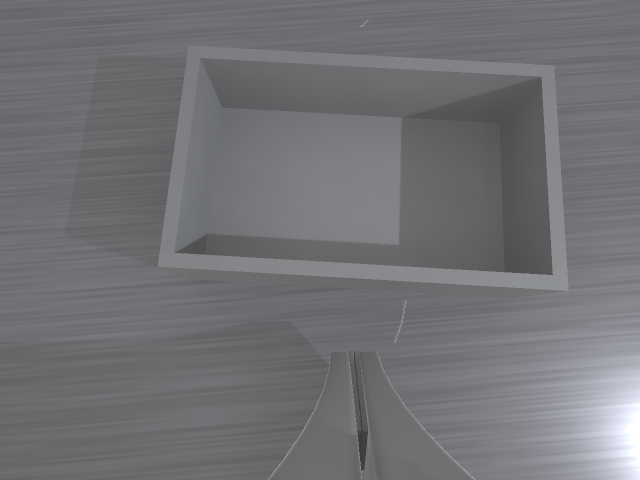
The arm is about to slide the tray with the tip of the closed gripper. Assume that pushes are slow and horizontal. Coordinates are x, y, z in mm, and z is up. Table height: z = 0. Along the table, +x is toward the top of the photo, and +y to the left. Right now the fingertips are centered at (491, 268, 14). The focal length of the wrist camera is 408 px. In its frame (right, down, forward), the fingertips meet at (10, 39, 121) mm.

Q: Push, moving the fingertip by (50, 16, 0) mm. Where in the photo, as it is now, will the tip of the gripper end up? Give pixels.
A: (301, 208)

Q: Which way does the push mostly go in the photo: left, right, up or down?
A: up

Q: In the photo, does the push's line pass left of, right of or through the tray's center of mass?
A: Left of it

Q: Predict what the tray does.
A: It slides, and turns clockwise by about 20° (seen from above).
